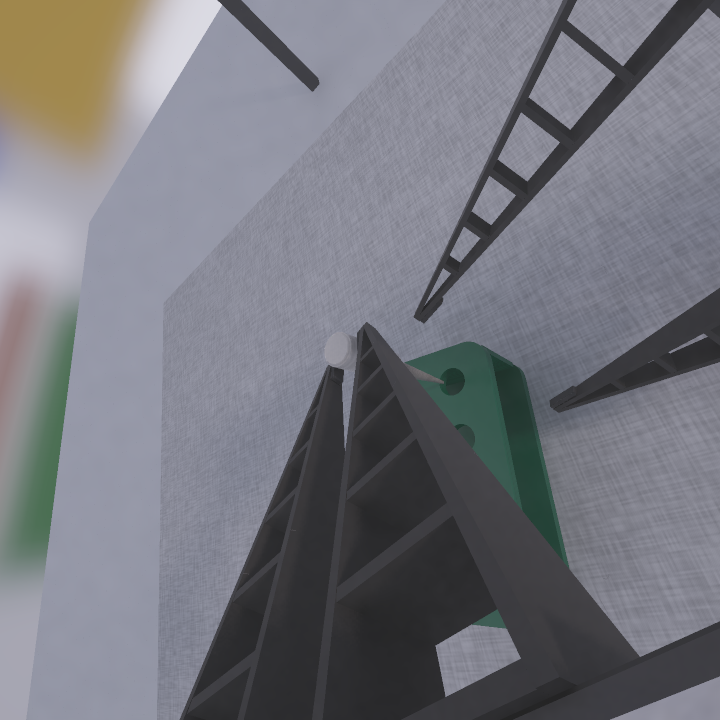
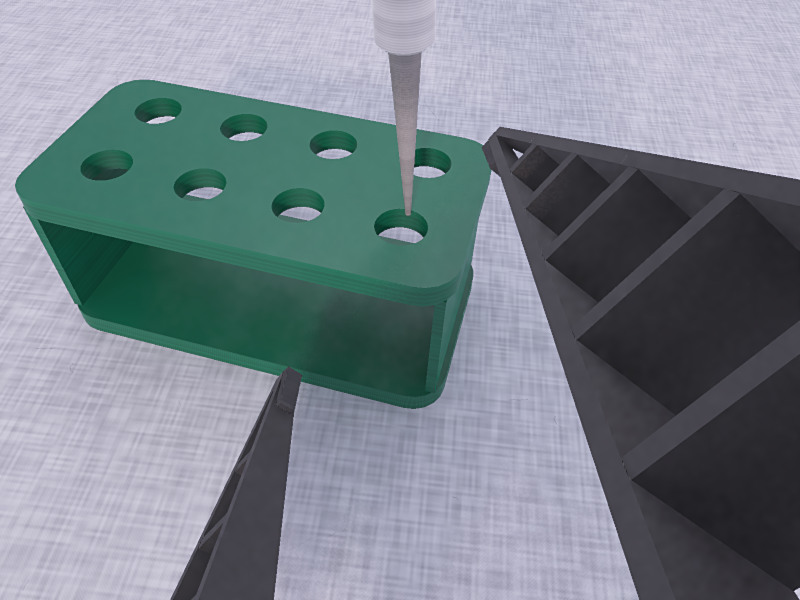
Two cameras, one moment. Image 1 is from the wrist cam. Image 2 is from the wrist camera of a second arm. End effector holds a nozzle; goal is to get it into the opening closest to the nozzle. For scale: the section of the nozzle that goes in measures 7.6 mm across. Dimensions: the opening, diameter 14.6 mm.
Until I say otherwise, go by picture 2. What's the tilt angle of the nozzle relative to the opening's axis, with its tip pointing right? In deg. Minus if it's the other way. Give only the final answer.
3.1
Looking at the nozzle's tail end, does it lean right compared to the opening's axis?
no
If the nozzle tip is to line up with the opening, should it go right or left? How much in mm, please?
1.7 mm left
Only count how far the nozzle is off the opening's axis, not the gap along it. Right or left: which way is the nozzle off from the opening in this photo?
It's off to the right.
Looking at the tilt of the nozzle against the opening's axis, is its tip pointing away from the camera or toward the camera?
away
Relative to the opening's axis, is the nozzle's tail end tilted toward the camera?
yes
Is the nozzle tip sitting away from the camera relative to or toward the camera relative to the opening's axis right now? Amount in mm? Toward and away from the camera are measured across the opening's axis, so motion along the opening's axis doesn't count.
4.4 mm away
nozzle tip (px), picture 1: [442, 382]
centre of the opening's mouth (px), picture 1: [451, 381]
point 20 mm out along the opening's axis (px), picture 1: [431, 374]
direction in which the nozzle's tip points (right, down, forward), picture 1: [0.61, 0.18, 0.77]
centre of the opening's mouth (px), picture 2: [401, 226]
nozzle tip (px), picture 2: [408, 213]
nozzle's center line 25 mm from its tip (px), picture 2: [406, 137]
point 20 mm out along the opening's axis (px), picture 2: [403, 166]
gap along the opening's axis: 0.8 mm
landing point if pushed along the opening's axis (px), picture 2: [408, 216]
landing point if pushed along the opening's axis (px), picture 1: [443, 382]
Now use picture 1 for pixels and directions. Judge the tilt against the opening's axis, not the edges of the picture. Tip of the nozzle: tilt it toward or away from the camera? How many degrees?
Toward, 3.3°
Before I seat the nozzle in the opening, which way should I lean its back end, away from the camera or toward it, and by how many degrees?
Away from the camera, by 3.3 degrees.
